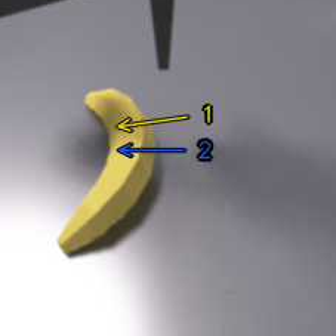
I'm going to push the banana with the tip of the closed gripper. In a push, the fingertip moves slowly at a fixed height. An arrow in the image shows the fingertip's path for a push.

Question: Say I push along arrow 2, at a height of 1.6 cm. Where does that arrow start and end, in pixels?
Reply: From (184, 150) to (119, 150)

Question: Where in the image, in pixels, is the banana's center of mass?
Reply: (119, 151)

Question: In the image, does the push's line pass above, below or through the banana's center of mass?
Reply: Through it

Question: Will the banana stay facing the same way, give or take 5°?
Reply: Yes
